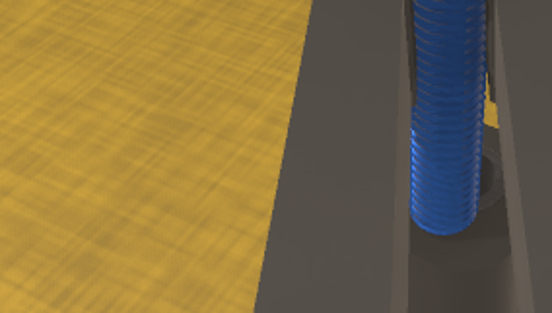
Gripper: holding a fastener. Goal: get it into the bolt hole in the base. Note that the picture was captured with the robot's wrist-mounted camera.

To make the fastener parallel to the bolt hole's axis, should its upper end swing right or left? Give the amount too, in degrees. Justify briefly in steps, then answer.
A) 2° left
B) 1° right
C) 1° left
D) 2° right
Lower end at (443, 208)
30 mm back along its center line: (447, 76)
If it were straight, that would be at (440, 74)
The difference has a component of 6.8 px right
At about 6.62 px/mm, that's 6.8 / 6.62 = 1.0 mm
Its upper end leans asin(1.0 / 30) = 2° that way, so its lower end points left
So: A
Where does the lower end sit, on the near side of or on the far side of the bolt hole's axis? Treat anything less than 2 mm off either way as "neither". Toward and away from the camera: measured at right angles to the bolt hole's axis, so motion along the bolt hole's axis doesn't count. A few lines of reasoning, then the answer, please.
Lower end at (443, 208), bolt hole at (461, 174)
Gap along the axis ≈ 0.3 mm
Pushed straight in, it lands at (443, 209)
Its miss has a component of 35.2 px to the near side
Scale that way ≈ 4.44 px/mm
Offset = 35.2 / 4.44 = 7.9 mm
So: Near side
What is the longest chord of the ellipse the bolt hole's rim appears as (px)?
69 px
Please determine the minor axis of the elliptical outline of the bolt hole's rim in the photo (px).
52 px
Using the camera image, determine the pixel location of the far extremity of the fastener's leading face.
(443, 182)
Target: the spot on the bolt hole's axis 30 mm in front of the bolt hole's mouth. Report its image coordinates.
(461, 43)
